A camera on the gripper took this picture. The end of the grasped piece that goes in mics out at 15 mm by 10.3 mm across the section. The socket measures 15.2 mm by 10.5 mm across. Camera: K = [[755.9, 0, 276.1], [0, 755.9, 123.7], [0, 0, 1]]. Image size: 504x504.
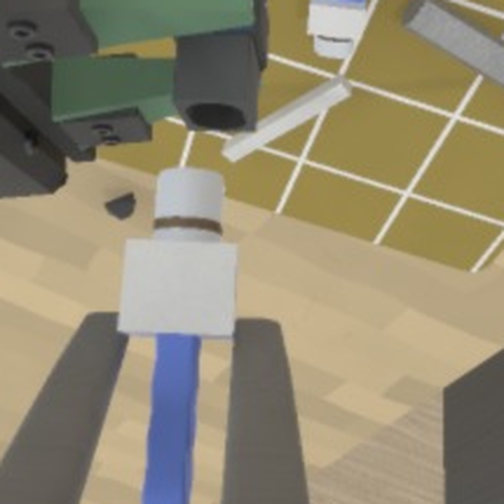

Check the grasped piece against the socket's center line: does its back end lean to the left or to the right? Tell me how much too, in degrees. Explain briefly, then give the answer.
Tip at (192, 179)
30 mm back along its center line: (177, 377)
If it were straight, that would be at (177, 377)
The difference has a component of 0.3 px to the right
At about 6.85 px/mm, that's 0.3 / 6.85 = 0.0 mm
Its back end leans asin(0.0 / 30) = 0° that way
So: 0°

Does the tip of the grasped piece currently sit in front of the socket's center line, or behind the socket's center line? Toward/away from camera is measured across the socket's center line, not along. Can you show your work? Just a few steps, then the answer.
Tip at (192, 179), socket at (216, 117)
Gap along the axis ≈ 15.2 mm
Pushed straight in, it lands at (199, 89)
Its miss has a component of 25.9 px toward the viewer
Scale that way ≈ 1.9 px/mm
Offset = 25.9 / 1.9 = 13.6 mm
So: In front

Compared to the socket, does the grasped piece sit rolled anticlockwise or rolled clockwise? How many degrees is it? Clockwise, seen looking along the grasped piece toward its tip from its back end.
6° clockwise

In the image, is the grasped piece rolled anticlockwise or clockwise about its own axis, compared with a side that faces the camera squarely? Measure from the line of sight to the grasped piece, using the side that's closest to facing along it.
Anticlockwise

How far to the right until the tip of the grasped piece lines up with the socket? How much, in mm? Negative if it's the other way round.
3.3
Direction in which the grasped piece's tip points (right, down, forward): [0.04, -0.95, 0.31]
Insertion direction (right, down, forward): [0.04, -0.95, 0.31]
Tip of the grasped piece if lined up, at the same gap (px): (210, 198)
